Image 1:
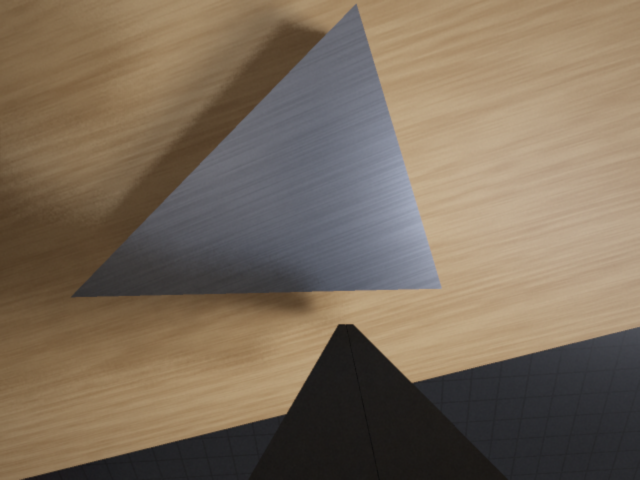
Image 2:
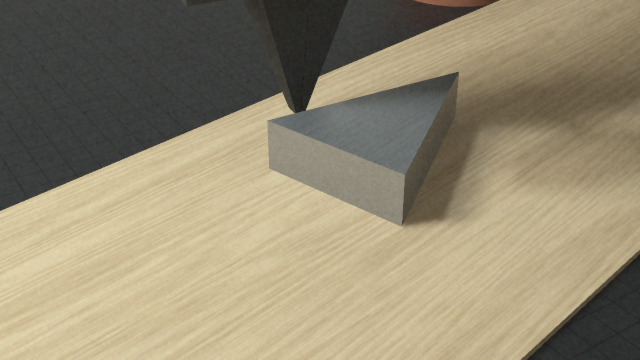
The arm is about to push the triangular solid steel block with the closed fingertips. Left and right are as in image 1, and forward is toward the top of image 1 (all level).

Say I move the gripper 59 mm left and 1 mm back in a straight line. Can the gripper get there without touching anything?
Yes.
